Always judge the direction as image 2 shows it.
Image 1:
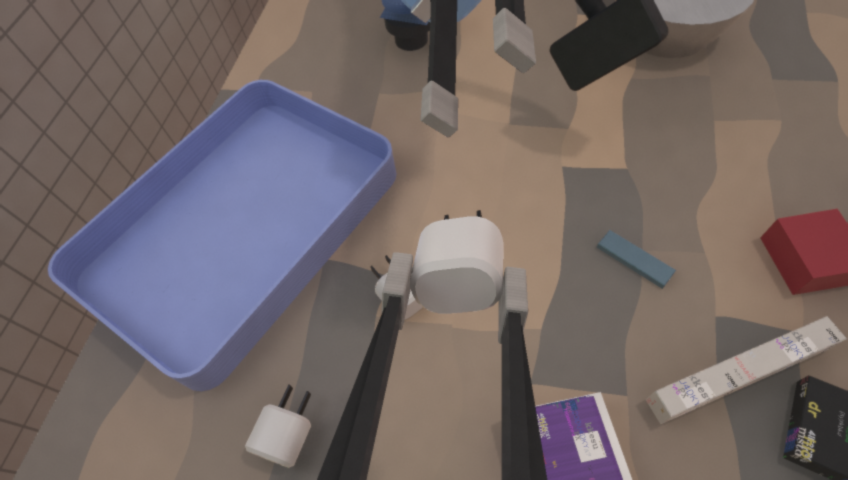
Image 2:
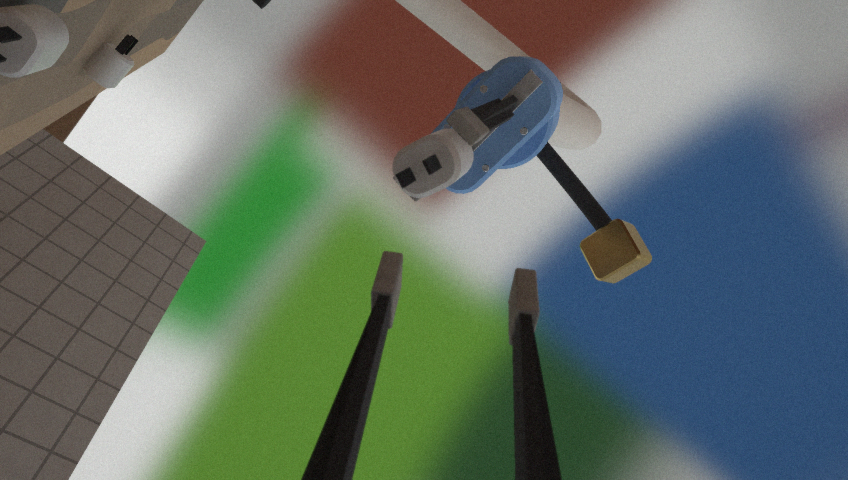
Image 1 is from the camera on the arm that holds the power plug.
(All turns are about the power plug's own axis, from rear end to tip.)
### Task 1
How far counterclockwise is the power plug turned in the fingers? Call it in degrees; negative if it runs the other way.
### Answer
-18
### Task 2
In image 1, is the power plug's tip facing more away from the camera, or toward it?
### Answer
Away
